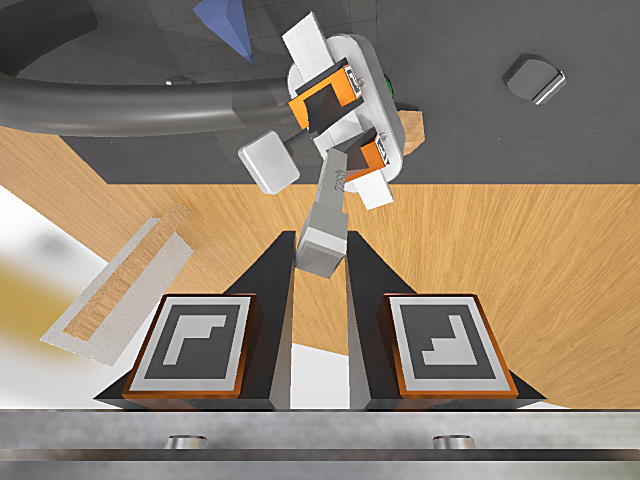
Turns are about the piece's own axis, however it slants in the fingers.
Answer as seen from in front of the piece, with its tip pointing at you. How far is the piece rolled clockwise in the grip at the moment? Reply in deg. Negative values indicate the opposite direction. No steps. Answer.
-21

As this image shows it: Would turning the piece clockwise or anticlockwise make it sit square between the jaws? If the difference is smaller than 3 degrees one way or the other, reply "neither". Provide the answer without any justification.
Anticlockwise

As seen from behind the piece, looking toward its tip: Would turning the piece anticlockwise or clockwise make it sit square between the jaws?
Anticlockwise

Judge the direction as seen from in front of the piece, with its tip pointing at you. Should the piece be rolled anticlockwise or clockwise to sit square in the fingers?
Clockwise
